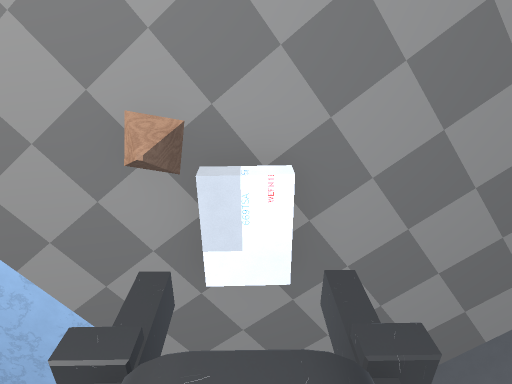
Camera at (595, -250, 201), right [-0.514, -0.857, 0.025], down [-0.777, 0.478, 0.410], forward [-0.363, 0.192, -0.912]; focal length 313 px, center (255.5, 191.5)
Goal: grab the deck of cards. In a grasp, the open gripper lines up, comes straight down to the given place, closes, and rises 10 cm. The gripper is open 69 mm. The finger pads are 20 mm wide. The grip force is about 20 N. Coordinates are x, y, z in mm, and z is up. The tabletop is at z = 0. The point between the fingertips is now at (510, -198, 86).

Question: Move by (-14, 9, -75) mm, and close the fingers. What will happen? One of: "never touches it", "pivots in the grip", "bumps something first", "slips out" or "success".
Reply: success
